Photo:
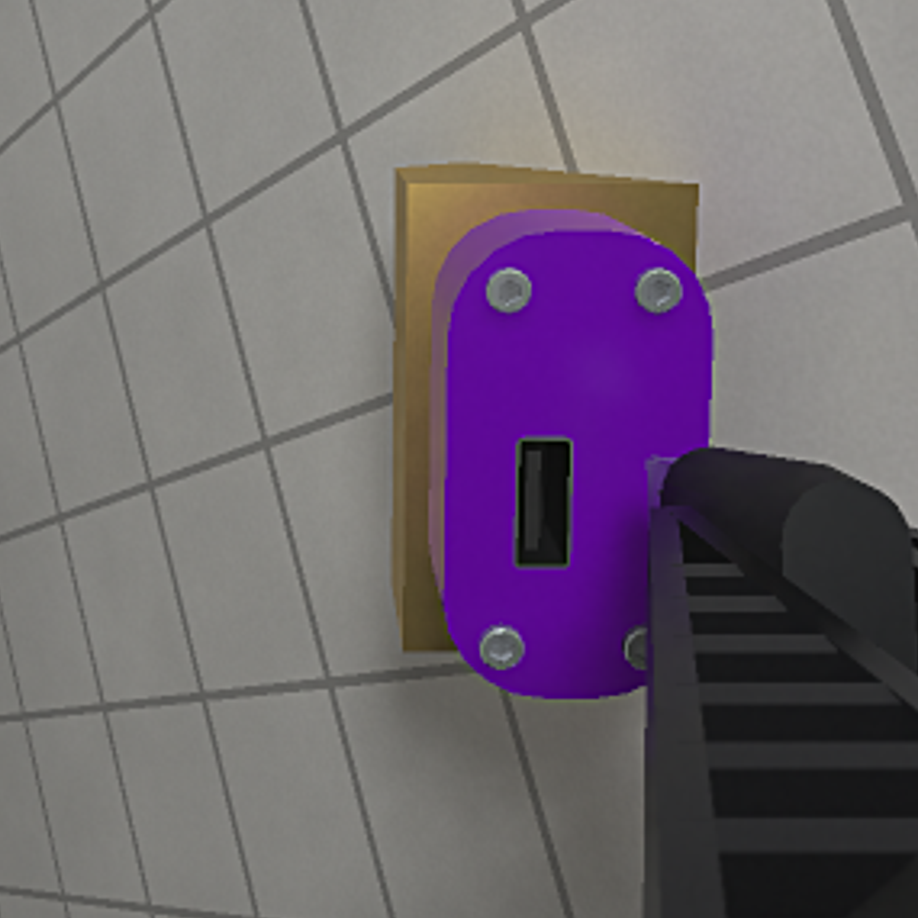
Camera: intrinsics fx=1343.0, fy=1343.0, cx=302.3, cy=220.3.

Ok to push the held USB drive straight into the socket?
No. Swing the held USB drive's back end 15° toward the bottom of the picture, pivoting on its tip. Shift the held USB drive 9.1 mm to the left and 1.9 mm toward the bottom of the picture. Then slide it straight in.
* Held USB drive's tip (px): (673, 527)
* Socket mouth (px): (543, 503)
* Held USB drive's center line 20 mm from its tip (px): (743, 556)
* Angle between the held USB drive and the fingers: 15°
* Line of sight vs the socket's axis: 22°
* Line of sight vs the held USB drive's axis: 15°
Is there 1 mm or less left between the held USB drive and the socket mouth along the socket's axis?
No
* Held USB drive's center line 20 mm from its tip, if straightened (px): (751, 628)
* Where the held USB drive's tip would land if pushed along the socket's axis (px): (640, 484)
